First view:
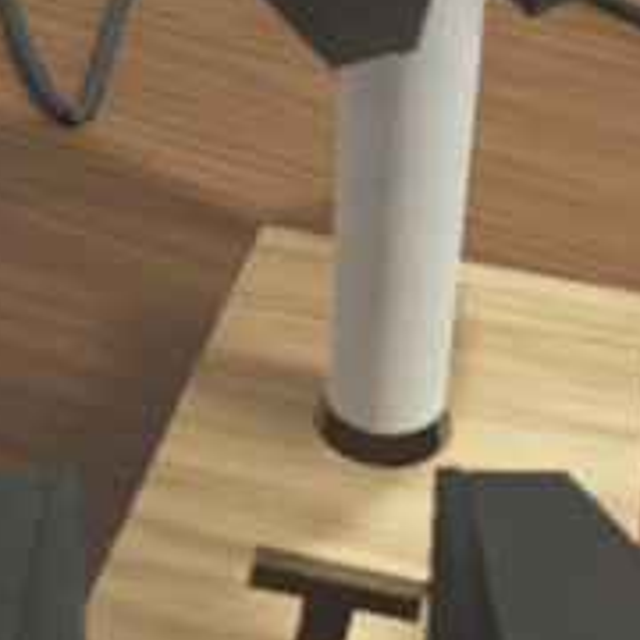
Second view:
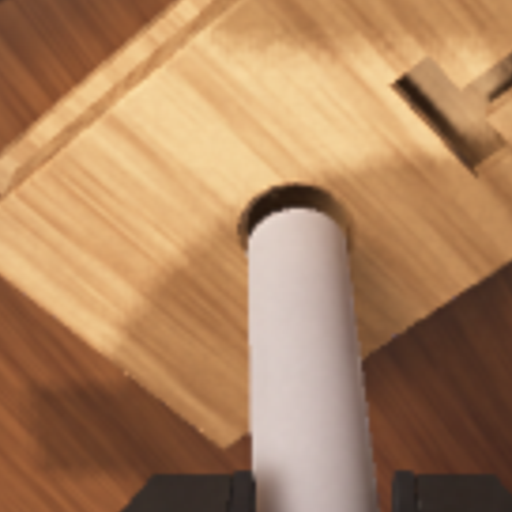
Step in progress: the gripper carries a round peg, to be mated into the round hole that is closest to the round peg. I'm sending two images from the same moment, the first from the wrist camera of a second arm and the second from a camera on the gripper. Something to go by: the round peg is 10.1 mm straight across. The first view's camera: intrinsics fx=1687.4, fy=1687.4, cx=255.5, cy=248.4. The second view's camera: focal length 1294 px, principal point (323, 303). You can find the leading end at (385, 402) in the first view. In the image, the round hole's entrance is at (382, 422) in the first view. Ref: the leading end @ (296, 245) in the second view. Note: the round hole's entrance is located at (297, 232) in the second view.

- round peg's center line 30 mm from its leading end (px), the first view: (407, 102)
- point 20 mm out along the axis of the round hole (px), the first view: (406, 229)
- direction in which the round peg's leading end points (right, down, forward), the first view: [-0.01, 0.81, 0.59]
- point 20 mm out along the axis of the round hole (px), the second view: (293, 359)
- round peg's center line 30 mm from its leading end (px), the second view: (311, 453)
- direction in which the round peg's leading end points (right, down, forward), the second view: [-0.06, -0.61, 0.79]
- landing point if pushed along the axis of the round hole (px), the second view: (297, 232)
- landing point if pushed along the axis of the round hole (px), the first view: (382, 422)
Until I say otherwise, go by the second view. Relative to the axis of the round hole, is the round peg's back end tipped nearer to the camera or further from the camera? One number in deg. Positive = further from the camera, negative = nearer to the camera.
-0.4
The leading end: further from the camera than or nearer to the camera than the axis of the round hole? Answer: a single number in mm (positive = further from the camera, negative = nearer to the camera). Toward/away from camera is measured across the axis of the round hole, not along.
0.0
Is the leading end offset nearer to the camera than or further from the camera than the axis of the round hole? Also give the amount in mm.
0.0 mm
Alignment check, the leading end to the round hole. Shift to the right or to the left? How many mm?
0.0 mm
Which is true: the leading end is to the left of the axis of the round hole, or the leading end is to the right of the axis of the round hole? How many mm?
0.0 mm
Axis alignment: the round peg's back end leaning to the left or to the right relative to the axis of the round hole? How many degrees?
right, 3.4°
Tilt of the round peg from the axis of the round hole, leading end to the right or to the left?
left
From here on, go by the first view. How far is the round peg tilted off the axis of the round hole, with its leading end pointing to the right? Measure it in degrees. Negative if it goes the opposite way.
2.3
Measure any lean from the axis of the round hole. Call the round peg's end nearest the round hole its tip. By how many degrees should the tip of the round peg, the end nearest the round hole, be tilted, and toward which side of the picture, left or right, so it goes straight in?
2.3° to the left
